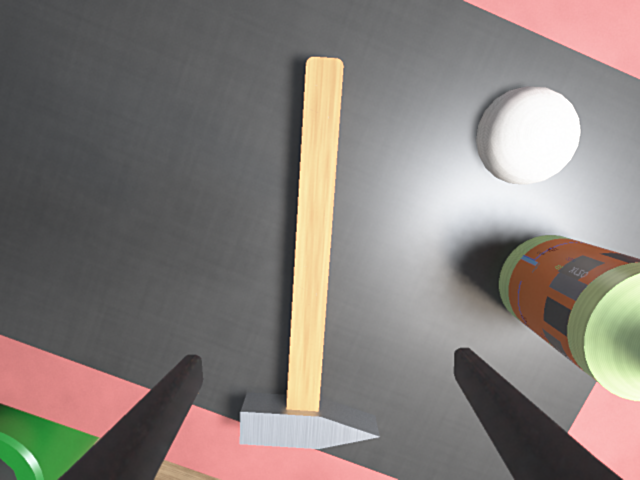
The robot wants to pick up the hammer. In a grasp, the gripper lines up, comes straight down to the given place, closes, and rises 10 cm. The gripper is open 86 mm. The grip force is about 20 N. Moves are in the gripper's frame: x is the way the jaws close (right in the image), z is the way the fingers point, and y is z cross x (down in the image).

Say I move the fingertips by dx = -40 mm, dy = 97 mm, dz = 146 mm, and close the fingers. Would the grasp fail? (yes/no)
no

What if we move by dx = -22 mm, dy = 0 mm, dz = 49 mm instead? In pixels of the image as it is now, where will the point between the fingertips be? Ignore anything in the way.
(278, 316)

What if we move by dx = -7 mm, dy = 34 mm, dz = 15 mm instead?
(310, 429)
